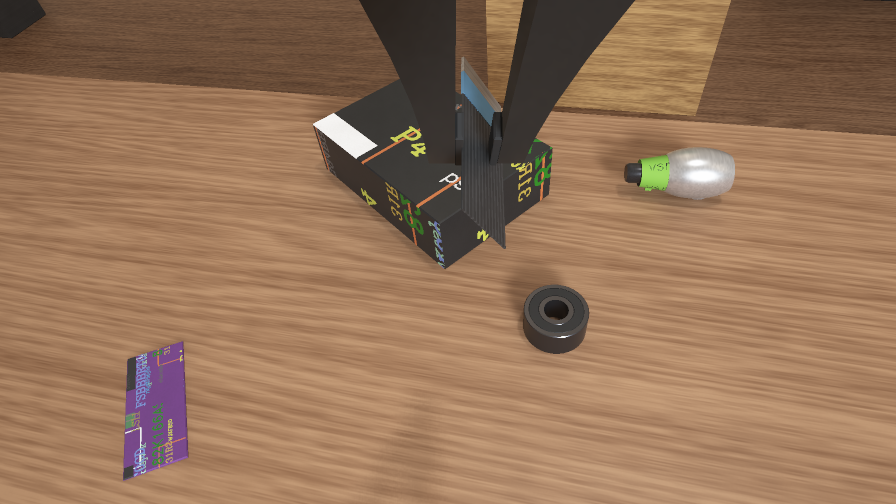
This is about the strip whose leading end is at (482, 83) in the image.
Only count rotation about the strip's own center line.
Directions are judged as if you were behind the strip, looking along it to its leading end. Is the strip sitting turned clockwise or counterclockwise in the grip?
Counterclockwise
